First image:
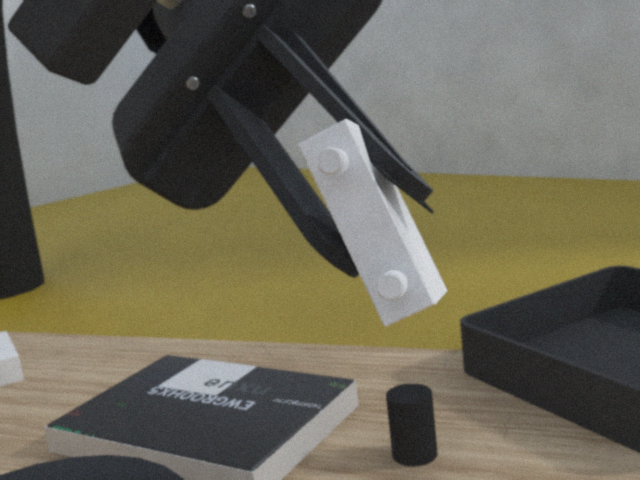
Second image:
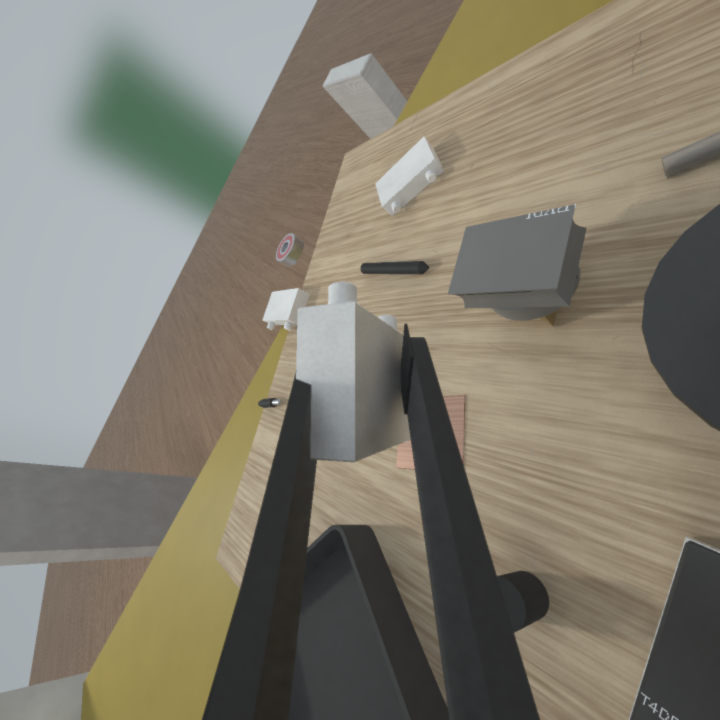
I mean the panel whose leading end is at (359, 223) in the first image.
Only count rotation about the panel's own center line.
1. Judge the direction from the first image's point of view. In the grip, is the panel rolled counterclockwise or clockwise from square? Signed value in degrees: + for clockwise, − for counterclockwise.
22.2

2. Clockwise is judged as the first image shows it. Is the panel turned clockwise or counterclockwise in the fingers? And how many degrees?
clockwise, 22.2 deg

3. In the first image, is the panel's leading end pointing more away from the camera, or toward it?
toward
